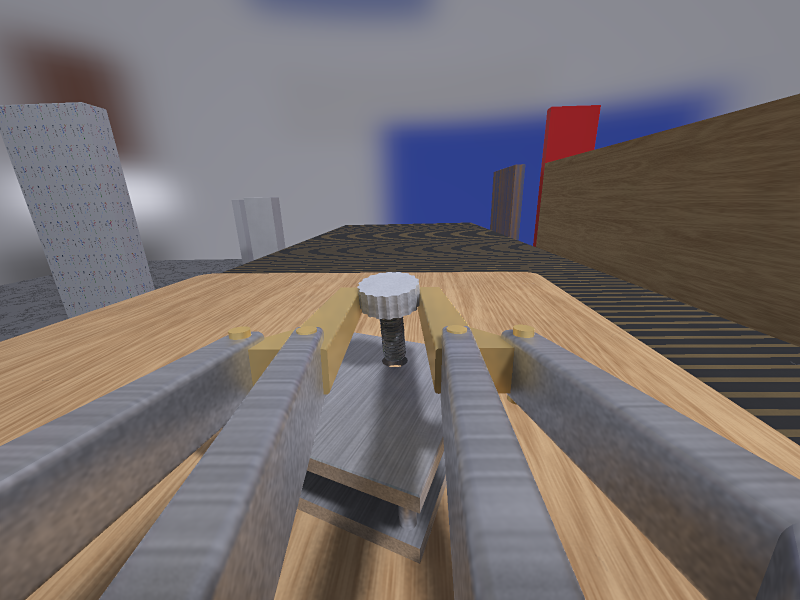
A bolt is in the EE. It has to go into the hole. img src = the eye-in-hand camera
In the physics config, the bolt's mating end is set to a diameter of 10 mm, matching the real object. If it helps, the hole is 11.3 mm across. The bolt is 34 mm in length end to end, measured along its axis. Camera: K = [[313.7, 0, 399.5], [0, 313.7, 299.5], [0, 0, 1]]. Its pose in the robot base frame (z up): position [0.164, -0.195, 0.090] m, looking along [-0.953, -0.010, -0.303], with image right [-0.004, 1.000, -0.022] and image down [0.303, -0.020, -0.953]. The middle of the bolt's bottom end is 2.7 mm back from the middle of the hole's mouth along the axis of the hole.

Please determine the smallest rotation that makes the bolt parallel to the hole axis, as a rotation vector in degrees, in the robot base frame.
[-3, -9, 0]
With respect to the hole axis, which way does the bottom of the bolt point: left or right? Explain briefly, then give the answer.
Bottom at [394, 355]
30 mm back along its center line: [389, 293]
If it were straight, that would be at [392, 288]
The difference has a component of 3.7 px left
At about 2.5 px/mm, that's 3.7 / 2.5 = 1.5 mm
Its rear end leans asin(1.5 / 30) = 3° that way, so its bottom points right
=> Right
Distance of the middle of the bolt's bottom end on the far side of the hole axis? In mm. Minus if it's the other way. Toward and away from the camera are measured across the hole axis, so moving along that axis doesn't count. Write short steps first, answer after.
Bottom at [394, 355], hole at [394, 360]
Gap along the axis ≈ 2.7 mm
Pushed straight in, it lands at [394, 360]
Its miss has a component of 0.1 px toward the camera
Scale that way ≈ 1.11 px/mm
Offset = 0.1 / 1.11 = 0.1 mm
=> -0.1
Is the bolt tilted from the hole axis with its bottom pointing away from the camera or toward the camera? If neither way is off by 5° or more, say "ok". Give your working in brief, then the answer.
If it were straight, the bolt would be seen about 62° from end-on
It's seen about 54° from end-on
Its rear end leans 62 - 54 = 8° toward the camera, so its bottom points away from the camera
=> Away
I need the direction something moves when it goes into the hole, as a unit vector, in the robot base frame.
[0.00, 0.00, -1.00]
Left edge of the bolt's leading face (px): [383, 355]
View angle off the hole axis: 61°
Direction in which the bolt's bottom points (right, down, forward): [0.07, 0.89, 0.45]
